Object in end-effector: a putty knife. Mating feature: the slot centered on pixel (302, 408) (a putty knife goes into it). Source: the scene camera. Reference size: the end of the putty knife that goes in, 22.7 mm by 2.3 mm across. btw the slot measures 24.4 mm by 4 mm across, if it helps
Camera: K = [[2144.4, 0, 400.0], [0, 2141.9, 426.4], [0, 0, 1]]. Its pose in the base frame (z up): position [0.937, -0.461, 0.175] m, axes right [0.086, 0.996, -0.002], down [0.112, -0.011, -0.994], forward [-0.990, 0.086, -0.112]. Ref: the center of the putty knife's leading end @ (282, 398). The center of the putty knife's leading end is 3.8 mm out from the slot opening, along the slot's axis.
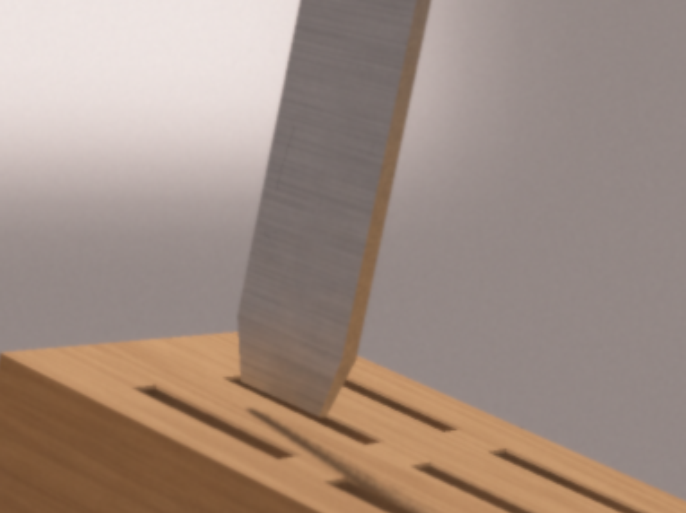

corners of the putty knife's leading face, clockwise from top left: (240, 381), (247, 381), (326, 417), (319, 416)
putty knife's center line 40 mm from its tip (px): (346, 85)
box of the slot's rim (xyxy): [225, 376, 383, 443]
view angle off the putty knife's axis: 79.8 degrees
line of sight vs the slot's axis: 73.6 degrees
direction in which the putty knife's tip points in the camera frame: [-0.21, 0.96, 0.18]
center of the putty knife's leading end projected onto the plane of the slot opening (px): (275, 426)
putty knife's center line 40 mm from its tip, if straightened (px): (355, 90)

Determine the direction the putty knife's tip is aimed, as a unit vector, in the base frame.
[-0.09, -0.20, -0.98]

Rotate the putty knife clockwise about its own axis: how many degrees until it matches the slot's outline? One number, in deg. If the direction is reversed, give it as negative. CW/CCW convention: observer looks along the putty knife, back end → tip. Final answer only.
-15.1

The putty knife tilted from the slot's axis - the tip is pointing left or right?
right

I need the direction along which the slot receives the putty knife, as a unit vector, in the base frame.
[-0.19, -0.22, -0.96]

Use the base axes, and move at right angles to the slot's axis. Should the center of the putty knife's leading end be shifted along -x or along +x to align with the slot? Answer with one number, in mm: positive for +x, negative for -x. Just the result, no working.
-10.2

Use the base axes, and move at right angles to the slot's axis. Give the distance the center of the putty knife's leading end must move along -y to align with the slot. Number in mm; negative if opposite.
-3.8

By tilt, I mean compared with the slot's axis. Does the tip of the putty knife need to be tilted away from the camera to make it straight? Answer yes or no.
yes

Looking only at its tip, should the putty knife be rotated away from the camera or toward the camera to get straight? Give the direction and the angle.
Away from the camera, 6.1°

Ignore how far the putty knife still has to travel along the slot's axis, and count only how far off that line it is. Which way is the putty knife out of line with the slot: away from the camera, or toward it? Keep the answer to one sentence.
It is out of line toward the camera.

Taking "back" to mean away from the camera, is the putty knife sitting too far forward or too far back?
too far forward
